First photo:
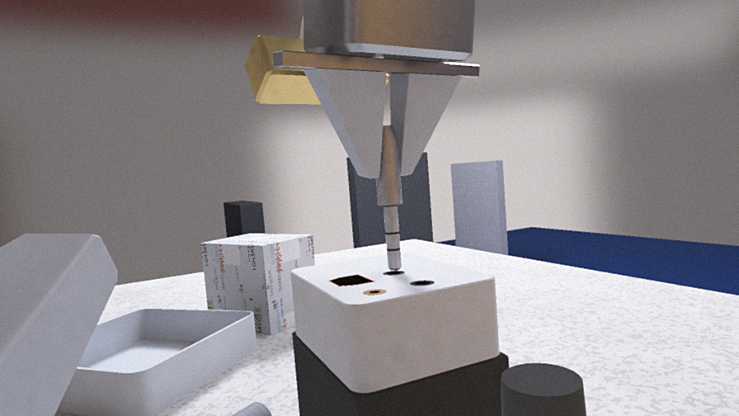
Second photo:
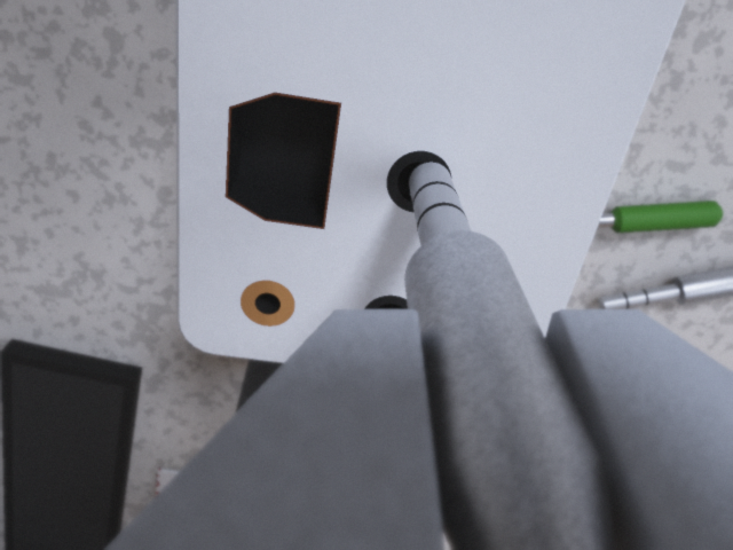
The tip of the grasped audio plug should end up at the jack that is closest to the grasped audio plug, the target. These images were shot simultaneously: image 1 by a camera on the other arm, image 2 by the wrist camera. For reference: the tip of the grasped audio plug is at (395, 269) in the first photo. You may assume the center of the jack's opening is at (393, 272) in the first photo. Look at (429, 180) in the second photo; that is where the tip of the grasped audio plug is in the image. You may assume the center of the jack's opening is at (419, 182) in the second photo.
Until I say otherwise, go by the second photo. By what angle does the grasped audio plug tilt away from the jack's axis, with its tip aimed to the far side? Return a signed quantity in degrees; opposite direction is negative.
0.2

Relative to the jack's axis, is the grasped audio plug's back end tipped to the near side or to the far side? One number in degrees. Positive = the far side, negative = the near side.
-0.2

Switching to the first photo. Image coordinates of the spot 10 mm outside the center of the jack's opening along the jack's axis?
(392, 251)

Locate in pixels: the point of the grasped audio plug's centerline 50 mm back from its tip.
(386, 160)

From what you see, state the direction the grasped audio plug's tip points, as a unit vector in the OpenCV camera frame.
[0.08, 0.99, 0.06]

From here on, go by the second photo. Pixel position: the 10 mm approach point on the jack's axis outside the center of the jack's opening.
(424, 208)

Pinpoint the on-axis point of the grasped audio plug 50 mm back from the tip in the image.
(494, 407)

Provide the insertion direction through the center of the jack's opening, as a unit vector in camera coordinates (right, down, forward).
[0.00, -0.50, 0.87]

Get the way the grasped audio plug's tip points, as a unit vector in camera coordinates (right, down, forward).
[-0.01, -0.49, 0.87]

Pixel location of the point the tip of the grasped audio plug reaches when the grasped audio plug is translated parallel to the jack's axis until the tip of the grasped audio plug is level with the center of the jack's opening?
(428, 177)

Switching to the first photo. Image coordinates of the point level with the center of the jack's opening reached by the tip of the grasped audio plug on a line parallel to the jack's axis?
(395, 272)

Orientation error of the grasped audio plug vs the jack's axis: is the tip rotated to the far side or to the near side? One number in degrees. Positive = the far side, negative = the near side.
-0.3
